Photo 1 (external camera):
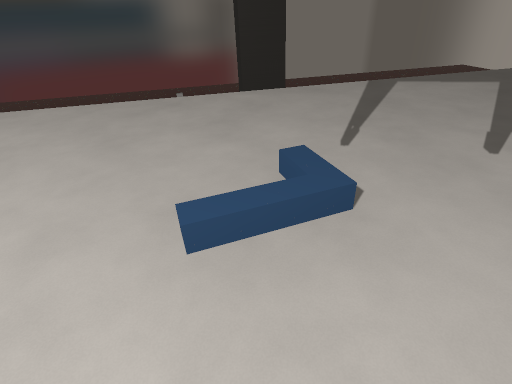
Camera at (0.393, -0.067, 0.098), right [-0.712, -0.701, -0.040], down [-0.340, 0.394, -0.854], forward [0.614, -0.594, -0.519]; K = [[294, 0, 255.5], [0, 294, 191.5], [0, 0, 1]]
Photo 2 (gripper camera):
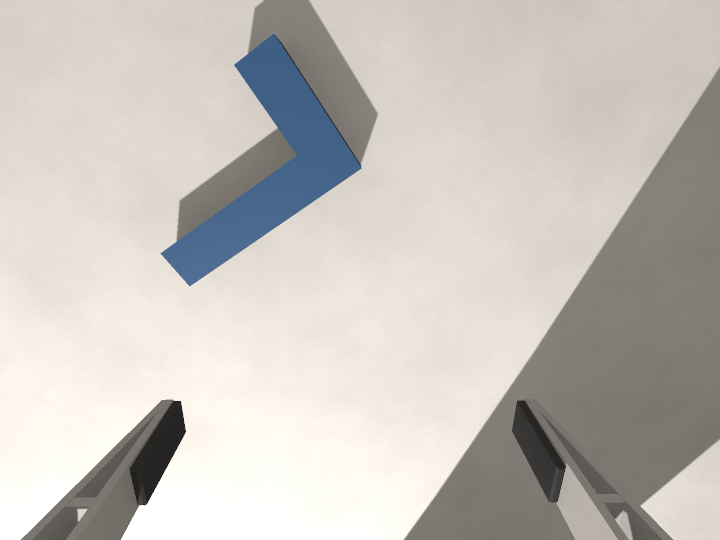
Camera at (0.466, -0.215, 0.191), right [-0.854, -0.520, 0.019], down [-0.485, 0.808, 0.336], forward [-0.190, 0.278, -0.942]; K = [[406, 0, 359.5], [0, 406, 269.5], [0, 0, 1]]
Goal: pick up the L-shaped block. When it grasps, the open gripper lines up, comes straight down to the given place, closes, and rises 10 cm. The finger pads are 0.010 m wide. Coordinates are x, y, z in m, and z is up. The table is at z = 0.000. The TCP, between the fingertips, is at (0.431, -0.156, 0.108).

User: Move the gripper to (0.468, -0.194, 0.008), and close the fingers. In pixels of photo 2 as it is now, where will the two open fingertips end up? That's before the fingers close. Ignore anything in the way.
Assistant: (228, 163) and (415, 165)

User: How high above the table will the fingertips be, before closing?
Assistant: 0.008 m

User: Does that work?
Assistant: Yes.
